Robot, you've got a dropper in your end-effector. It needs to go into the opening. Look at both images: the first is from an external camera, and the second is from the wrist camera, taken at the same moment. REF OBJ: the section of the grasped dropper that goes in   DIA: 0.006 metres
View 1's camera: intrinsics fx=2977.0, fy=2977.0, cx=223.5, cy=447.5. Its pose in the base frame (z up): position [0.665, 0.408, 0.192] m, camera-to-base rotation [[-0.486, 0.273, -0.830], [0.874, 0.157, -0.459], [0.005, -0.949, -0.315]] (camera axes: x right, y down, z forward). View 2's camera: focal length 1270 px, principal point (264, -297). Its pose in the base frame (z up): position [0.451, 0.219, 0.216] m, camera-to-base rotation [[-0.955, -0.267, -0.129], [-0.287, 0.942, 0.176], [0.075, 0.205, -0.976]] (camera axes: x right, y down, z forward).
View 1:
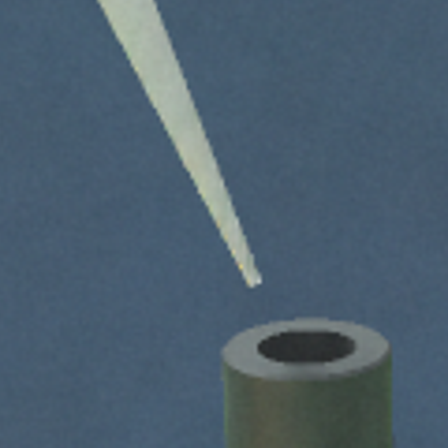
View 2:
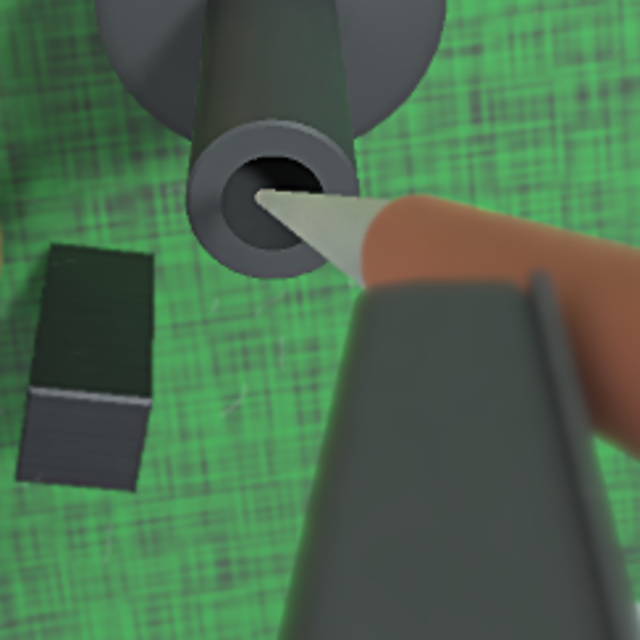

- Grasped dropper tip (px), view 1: (255, 284)
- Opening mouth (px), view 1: (306, 346)
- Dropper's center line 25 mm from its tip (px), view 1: (146, 43)
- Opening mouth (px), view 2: (273, 203)
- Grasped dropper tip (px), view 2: (262, 197)
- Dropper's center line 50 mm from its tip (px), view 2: (483, 286)
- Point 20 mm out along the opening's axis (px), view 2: (274, 352)
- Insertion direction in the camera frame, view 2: [0.00, -0.18, 0.98]
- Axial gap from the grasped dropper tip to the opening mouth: 6 mm
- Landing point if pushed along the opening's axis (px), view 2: (262, 157)
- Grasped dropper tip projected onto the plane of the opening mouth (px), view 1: (257, 348)
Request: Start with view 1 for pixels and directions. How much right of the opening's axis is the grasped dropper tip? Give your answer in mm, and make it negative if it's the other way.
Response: -5
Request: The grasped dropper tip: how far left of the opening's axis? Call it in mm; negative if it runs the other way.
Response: 5
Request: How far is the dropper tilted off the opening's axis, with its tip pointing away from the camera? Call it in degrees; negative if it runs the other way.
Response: -19
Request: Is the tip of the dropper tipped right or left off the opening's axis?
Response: Right
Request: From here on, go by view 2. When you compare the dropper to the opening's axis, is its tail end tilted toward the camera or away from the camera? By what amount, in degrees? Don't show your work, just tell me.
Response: Toward, 27°
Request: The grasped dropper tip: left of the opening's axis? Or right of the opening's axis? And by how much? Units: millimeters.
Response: Left, 1 mm
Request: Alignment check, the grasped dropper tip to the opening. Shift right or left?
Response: Right
